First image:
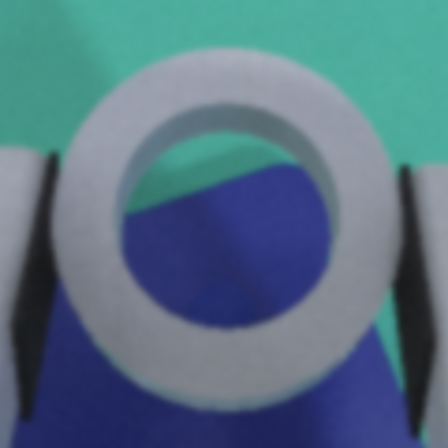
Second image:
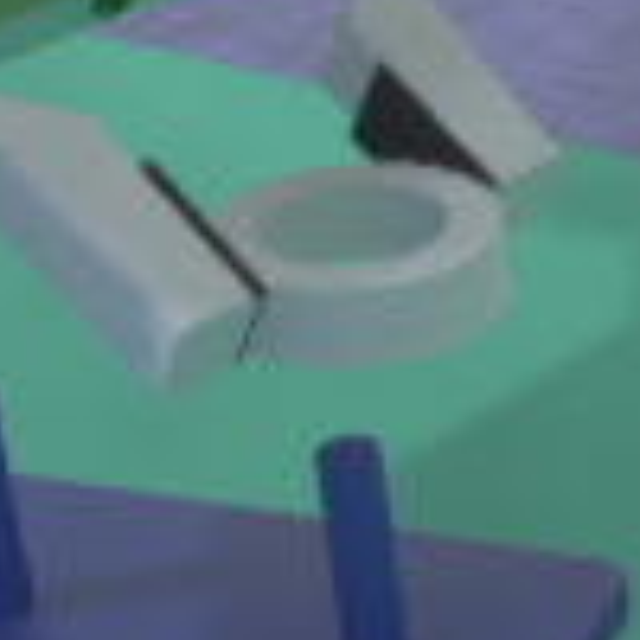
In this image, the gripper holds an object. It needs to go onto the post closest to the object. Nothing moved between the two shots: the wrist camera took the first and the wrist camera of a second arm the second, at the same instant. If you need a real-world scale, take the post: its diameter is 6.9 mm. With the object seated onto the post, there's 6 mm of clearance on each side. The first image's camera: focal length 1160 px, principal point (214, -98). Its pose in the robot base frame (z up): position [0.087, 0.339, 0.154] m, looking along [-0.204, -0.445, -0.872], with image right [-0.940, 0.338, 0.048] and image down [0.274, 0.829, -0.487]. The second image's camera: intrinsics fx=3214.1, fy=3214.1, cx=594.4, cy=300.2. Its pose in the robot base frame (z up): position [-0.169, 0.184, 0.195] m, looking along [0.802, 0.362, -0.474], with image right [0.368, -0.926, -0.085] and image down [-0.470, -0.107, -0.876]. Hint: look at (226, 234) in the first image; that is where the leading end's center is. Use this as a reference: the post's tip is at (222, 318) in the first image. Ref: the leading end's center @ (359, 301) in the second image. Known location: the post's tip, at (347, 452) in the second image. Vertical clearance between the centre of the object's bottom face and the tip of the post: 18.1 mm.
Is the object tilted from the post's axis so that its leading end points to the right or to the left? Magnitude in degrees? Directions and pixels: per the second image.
left, 2°
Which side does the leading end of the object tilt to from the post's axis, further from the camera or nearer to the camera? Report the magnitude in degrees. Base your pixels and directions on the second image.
nearer, 2°
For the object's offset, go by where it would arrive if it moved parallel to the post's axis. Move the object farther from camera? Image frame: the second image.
Yes
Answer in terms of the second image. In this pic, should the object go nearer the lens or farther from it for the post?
Farther
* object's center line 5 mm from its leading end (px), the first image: (226, 220)
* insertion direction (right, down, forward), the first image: [-0.05, 0.49, 0.87]
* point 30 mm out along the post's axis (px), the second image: (309, 184)
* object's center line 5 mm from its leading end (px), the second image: (354, 255)
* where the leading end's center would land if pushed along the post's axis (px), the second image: (380, 461)
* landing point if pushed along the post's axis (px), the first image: (216, 276)
